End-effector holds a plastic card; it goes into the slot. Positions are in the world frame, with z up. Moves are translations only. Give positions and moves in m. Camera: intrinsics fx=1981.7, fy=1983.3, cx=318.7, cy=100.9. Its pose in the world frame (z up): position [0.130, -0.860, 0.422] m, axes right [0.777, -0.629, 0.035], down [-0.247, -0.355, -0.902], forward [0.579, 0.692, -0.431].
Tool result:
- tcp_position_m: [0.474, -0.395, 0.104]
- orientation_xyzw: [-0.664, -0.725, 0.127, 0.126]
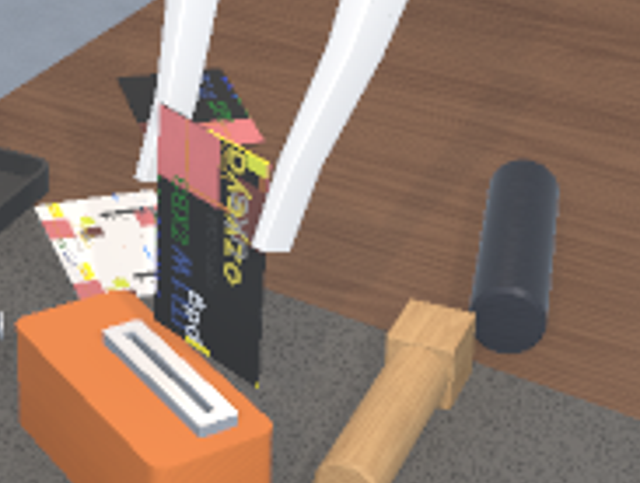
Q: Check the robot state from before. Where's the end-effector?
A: [0.474, -0.395, 0.104]

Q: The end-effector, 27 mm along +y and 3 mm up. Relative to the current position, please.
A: [0.000, 0.027, 0.003]
